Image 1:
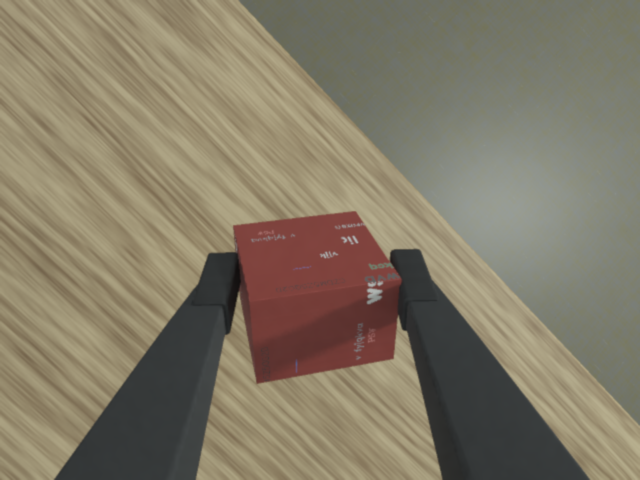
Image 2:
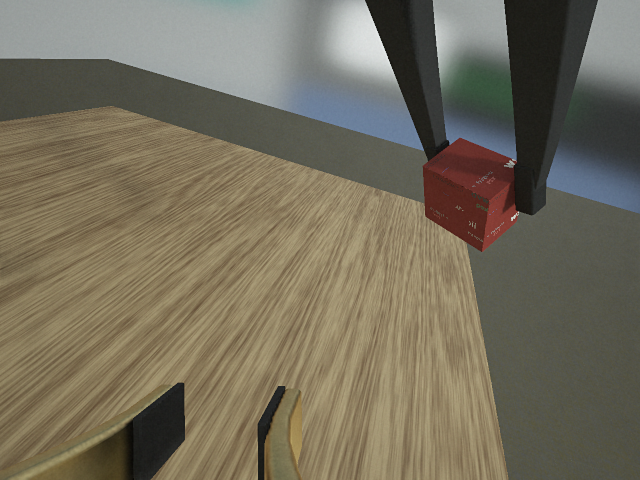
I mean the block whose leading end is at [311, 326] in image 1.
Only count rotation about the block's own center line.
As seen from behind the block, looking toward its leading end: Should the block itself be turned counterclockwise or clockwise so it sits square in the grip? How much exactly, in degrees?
Clockwise, 13°

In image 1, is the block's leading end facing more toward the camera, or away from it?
Away

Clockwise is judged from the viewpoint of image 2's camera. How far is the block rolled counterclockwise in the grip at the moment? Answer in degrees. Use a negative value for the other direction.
-13

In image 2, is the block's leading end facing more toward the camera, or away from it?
Toward

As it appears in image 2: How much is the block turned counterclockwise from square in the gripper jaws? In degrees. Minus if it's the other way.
-13

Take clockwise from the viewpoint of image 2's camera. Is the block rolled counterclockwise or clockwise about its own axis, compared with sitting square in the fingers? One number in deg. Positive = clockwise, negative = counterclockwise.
13
